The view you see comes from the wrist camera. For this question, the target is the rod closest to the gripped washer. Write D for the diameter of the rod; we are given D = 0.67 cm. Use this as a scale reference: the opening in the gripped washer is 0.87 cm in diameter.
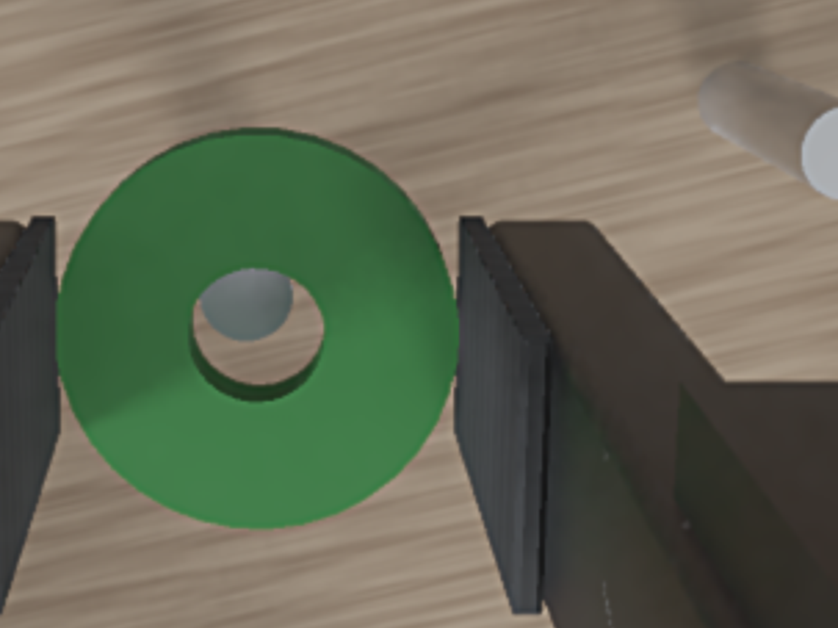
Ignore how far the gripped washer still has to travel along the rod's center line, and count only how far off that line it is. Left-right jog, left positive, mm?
0.9 mm
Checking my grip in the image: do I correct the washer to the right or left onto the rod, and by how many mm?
Left, 0.9 mm
